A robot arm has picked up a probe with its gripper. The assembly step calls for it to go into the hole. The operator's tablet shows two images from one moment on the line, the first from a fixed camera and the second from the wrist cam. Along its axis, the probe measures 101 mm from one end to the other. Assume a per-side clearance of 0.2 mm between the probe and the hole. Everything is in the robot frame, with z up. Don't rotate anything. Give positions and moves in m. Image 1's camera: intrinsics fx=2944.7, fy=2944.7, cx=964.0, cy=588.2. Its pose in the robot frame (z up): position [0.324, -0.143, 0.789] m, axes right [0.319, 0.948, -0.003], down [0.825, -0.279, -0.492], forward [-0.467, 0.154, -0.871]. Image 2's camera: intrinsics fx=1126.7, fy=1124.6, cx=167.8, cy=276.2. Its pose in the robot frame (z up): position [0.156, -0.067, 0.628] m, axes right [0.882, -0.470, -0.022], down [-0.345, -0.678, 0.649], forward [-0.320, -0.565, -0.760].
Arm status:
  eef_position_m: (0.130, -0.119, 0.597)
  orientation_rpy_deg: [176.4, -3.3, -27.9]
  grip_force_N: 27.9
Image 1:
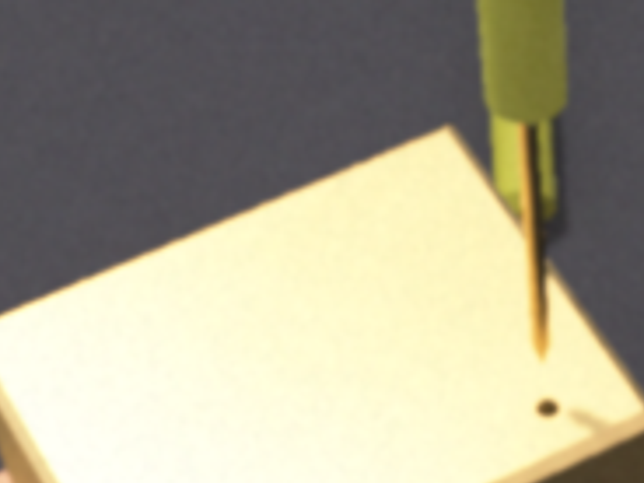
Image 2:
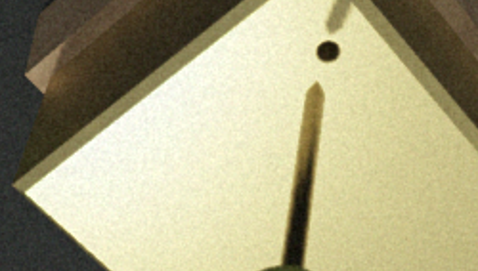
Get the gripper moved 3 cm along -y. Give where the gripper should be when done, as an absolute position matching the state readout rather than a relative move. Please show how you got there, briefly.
Now at (0.130, -0.119, 0.597)
Move by (0.000, -0.030, 0.000)
x: 0.130 + 0.000 = 0.130
y: -0.119 - 0.030 = -0.149
z: 0.597 + 0.000 = 0.597
Answer: (0.130, -0.149, 0.597)
